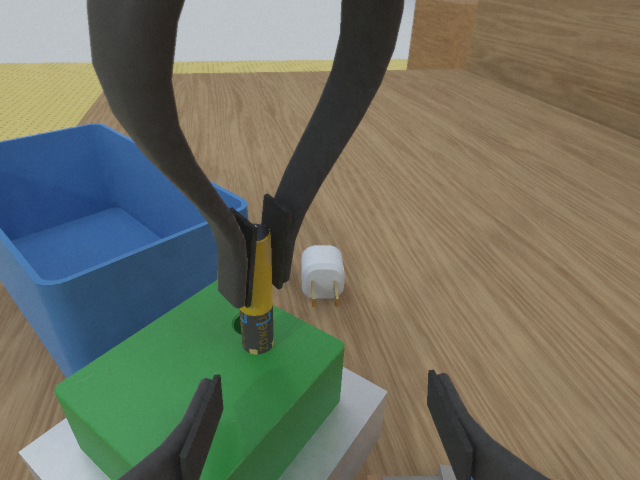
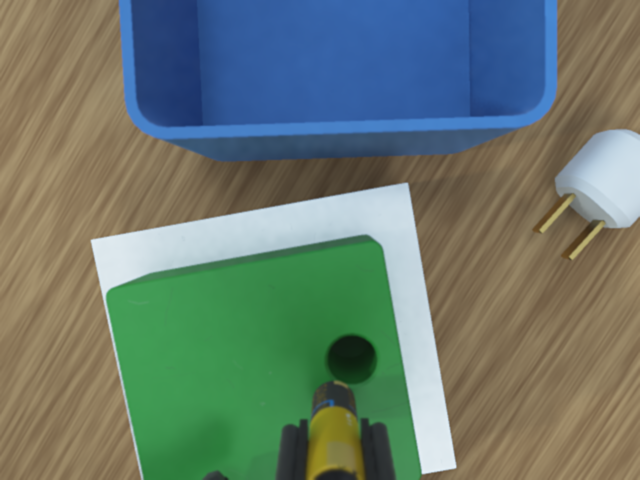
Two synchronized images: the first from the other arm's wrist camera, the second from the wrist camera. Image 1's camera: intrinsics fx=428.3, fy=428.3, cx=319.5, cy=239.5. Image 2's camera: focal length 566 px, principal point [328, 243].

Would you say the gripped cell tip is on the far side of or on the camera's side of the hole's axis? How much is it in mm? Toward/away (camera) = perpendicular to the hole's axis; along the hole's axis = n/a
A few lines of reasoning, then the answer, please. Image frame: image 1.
Image 1: tip at [258, 343], hole at [251, 322]
Image 2: tip at [333, 401], hole at [352, 360]
Let g be the gap along the axis, d the offset away from image 1's camera, and s the offset to the right in image 1
s ≈ 1.9 mm
In image 1 it looks -7.2 mm out along the axis: 0.73 g + 0.68 d - 0.01 s = -7.2
In image 2 it looks 8.9 mm out along the axis: 0.27 g - 0.71 d + 0.65 s = 8.9
Solving: g = 0.2 mm, d = -10.7 mm
=> 10.7 mm to the camera's side

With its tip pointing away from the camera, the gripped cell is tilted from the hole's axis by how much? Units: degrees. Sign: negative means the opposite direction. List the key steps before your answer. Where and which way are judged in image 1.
Tip at [258, 343]
20 mm back along its center line: [255, 297]
If it were straight, that would be at [255, 297]
The difference has a component of 0.3 px towards the camera
At about 2.07 px/mm, that's 0.3 / 2.07 = 0.1 mm
Its tail end leans asin(0.1 / 20) = 0° that way
=> 0
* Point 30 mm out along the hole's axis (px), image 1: [245, 252]
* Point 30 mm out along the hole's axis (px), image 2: [358, 404]
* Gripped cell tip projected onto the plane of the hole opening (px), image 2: [333, 401]
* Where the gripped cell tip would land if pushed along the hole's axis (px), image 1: [258, 343]

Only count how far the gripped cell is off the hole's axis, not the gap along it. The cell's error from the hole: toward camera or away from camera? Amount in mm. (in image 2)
Away from camera, 9.6 mm.

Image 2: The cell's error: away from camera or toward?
Away from the camera.
